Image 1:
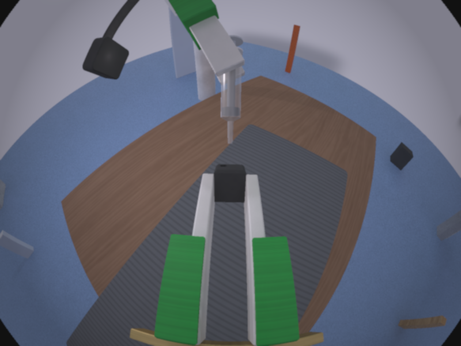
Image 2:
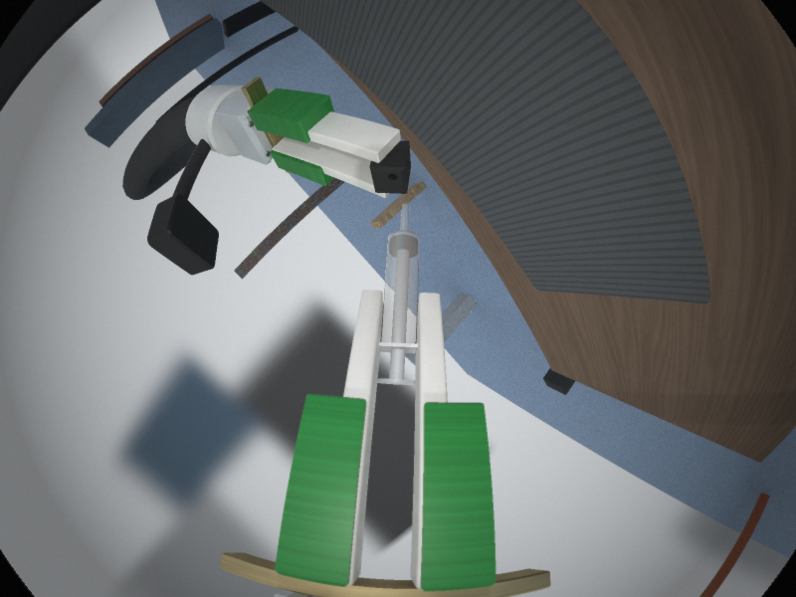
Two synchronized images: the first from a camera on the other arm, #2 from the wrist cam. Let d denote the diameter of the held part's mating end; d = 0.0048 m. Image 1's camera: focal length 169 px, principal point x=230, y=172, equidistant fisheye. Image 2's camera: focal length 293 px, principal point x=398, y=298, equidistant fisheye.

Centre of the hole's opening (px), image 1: x=223, y=165
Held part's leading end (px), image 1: x=230, y=143
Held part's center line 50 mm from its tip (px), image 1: x=231, y=83
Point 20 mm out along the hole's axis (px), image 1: x=223, y=140
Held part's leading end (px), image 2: x=405, y=205
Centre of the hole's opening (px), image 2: x=392, y=177
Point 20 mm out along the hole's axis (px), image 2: x=387, y=204
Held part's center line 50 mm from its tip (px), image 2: x=401, y=291
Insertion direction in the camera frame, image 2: [0.13, -0.94, 0.32]
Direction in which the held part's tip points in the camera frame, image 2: [0.05, -0.94, 0.33]
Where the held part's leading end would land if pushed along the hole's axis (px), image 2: x=408, y=183
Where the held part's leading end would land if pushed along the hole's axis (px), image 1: x=229, y=163
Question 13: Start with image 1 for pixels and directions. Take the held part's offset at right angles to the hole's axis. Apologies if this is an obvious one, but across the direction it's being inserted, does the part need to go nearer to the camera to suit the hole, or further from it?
nearer
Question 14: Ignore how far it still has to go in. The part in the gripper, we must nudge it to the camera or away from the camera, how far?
To the camera, 8.7 mm.
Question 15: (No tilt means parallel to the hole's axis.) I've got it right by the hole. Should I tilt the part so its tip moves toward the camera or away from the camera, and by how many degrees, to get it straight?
Tip away from the camera, 4°
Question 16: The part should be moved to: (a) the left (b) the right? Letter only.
a
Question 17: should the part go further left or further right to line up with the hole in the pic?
further left
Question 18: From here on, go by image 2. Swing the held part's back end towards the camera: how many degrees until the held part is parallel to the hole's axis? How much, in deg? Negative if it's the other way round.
-1
